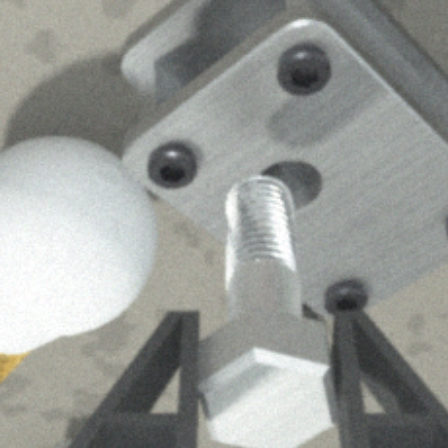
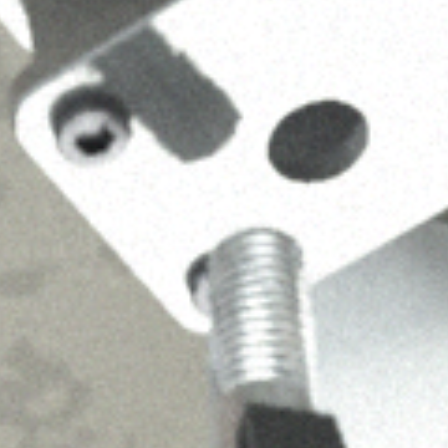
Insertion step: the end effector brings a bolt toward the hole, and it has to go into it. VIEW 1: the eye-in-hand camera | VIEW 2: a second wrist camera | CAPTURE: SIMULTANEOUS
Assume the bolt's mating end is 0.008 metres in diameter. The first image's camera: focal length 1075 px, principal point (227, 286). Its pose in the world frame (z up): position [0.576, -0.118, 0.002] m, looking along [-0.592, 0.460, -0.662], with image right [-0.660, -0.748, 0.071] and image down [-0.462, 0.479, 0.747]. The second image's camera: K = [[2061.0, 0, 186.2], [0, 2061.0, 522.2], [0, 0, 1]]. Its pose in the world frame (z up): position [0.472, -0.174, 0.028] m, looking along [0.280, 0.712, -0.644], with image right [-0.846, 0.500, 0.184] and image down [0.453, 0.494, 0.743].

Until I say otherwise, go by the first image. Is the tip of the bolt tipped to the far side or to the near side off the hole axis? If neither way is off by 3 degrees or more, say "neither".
far side

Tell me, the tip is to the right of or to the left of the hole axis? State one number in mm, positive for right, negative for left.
-3.7

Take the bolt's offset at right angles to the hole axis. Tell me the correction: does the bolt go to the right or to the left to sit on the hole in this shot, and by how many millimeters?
To the right, 3.7 millimeters

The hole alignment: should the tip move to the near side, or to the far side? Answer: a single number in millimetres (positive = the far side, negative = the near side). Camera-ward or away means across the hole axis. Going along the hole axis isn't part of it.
6.5

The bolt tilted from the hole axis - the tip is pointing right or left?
right
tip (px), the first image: (260, 202)
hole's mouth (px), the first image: (288, 186)
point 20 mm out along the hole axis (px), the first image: (307, 304)
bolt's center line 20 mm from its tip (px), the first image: (264, 310)
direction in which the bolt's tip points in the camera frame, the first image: [0.00, -0.62, 0.78]
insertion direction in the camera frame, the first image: [-0.07, -0.75, 0.66]
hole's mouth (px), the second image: (318, 142)
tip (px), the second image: (257, 258)
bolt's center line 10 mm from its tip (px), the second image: (260, 351)
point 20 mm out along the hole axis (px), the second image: (379, 312)
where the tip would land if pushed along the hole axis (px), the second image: (234, 185)
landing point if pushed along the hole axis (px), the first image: (253, 152)
